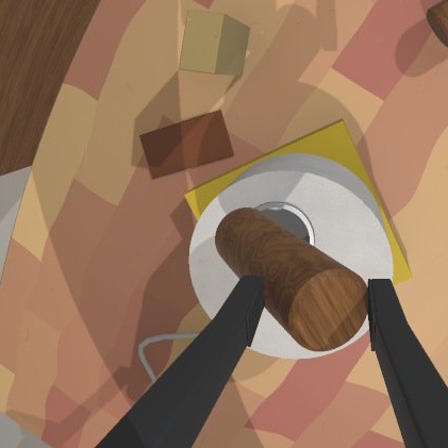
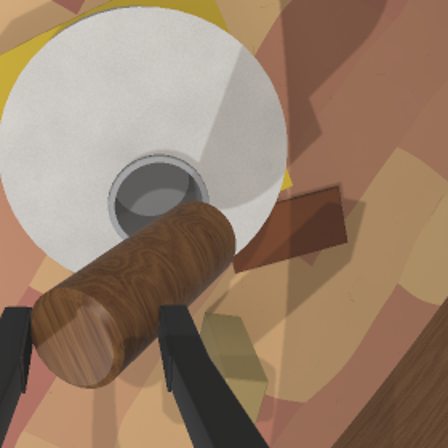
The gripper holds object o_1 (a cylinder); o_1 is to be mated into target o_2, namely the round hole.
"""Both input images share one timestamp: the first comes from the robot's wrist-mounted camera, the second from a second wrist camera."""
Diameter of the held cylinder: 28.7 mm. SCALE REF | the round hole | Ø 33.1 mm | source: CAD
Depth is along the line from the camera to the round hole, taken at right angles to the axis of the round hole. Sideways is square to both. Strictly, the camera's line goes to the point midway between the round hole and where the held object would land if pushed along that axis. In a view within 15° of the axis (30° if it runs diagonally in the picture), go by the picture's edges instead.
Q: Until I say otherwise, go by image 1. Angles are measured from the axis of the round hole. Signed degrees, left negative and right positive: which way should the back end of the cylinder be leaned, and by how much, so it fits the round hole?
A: -26°
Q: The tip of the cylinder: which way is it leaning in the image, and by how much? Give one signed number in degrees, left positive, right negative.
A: 26°
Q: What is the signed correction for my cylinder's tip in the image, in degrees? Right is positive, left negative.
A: 26°
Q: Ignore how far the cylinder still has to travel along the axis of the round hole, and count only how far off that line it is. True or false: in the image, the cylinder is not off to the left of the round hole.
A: False
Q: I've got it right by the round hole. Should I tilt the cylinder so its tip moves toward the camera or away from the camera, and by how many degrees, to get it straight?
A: Tip toward the camera, 16°
